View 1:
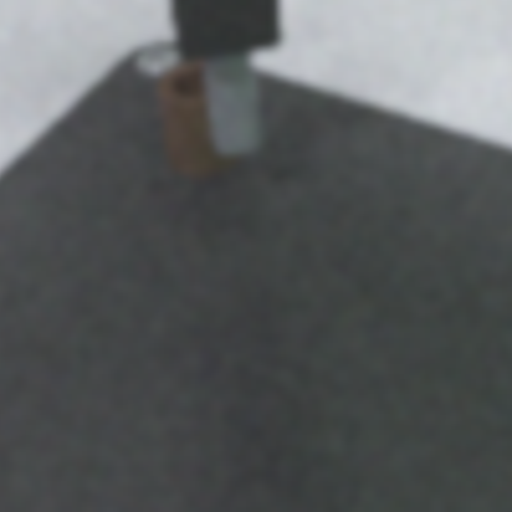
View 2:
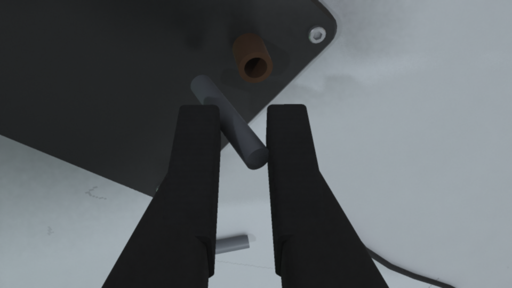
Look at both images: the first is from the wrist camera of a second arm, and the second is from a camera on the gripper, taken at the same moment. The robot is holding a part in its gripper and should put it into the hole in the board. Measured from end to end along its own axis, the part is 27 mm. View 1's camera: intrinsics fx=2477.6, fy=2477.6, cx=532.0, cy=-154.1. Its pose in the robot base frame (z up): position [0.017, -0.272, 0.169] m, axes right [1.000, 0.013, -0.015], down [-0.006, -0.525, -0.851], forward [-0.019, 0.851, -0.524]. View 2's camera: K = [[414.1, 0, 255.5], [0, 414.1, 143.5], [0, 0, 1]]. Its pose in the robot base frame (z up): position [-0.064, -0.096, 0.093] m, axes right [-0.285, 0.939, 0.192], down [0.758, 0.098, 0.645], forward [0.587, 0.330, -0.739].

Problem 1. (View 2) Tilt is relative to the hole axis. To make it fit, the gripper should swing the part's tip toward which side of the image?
Right
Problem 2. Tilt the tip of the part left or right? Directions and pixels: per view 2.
Right
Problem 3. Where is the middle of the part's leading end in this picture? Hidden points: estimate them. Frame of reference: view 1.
[239, 144]
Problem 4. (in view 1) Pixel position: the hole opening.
[196, 82]
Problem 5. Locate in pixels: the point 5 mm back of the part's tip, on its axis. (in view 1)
[233, 97]
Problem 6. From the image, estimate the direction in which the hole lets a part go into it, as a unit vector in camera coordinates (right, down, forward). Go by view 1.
[0.02, 0.85, 0.52]
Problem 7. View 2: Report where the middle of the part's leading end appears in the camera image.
[200, 84]
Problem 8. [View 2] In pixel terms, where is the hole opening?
[255, 67]
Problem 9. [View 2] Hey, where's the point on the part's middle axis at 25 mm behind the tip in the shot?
[253, 152]
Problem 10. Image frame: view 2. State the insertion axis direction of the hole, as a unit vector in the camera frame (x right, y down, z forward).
[-0.19, -0.65, 0.74]
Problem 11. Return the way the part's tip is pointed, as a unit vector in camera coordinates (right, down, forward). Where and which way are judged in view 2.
[-0.46, -0.58, 0.67]
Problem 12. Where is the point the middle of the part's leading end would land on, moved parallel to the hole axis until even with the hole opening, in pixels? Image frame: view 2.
[200, 82]
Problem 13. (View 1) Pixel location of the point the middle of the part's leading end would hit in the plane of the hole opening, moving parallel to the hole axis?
[240, 150]
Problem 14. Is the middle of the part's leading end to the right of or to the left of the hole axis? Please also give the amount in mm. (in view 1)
Right, 3.6 mm
